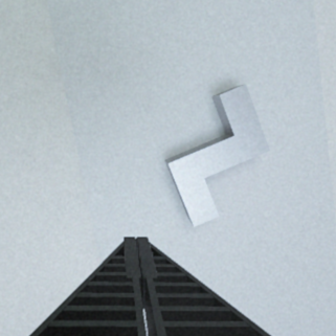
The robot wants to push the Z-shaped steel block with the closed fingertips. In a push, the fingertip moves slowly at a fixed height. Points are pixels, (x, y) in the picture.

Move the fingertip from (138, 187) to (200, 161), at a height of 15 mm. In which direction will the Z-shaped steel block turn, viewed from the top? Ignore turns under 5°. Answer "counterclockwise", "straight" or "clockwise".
straight
